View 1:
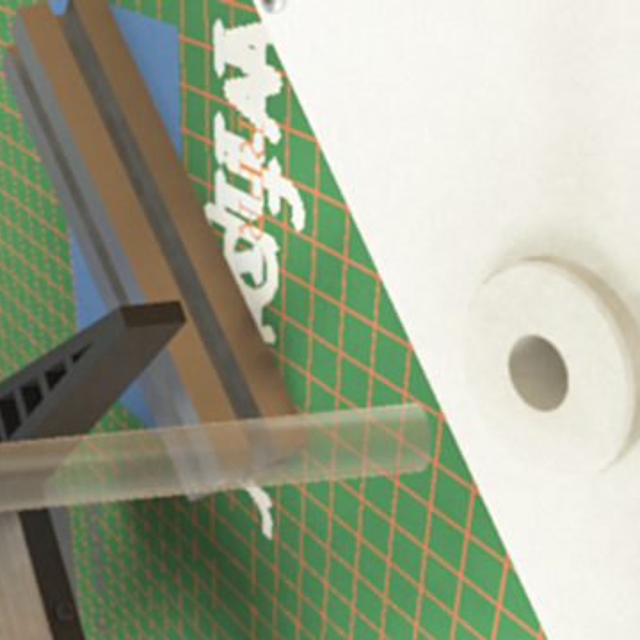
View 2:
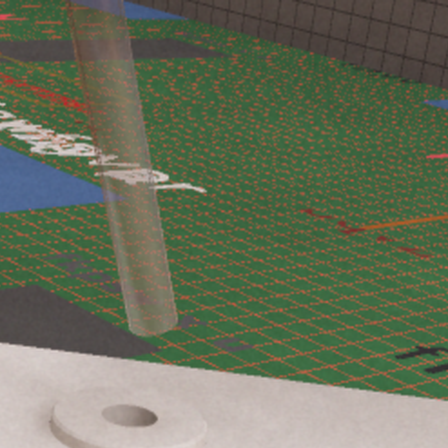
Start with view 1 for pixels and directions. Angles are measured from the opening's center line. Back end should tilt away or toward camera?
toward
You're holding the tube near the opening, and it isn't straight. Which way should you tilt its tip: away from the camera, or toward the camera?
away
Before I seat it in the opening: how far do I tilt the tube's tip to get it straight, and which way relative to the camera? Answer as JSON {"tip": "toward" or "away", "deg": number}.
{"tip": "away", "deg": 12}
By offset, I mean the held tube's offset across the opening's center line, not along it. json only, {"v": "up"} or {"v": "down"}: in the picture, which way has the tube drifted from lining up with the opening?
{"v": "down"}
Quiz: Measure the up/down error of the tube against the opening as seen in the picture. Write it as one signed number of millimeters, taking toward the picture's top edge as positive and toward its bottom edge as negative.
-1.8 mm
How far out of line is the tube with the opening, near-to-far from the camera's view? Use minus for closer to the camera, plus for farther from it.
+1.0 mm
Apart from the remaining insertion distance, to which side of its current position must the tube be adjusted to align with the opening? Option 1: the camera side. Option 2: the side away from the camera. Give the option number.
1
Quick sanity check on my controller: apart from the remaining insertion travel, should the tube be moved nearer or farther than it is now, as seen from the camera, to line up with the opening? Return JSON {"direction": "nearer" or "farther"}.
{"direction": "nearer"}
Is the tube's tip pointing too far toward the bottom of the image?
Yes
